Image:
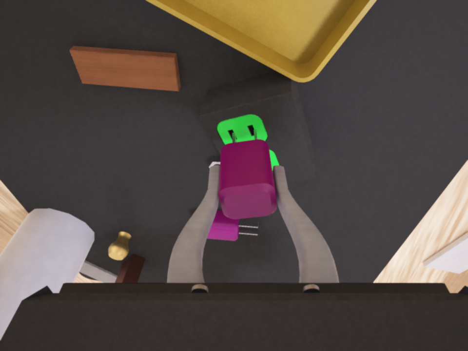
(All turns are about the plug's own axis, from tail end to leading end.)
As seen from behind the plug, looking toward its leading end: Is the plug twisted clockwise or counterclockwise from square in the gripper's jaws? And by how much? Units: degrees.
counterclockwise, 10°
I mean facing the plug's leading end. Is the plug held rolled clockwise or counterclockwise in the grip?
clockwise
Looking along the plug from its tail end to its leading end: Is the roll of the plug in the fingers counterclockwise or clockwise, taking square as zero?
counterclockwise
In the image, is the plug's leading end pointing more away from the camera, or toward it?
away
